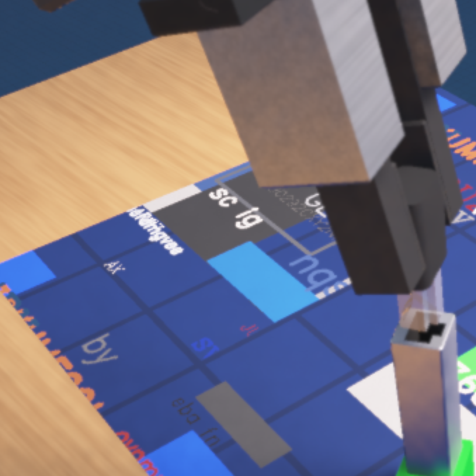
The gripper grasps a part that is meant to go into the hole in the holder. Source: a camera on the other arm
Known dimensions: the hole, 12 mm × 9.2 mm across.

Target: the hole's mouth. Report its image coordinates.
(423, 327)
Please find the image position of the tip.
(420, 315)
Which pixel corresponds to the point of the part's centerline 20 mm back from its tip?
(414, 252)
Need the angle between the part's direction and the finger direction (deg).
12
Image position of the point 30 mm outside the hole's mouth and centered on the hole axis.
(414, 231)
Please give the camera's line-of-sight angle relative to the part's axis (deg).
50
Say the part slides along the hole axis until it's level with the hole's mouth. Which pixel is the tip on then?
(421, 330)
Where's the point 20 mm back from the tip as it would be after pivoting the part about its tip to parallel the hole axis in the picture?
(414, 252)
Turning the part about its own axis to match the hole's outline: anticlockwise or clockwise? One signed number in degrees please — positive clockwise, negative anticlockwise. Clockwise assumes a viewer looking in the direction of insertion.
-3
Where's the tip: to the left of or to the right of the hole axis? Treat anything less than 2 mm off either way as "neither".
neither
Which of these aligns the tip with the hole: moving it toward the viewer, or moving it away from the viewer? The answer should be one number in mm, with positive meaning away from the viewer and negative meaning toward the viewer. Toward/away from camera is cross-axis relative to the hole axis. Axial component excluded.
1
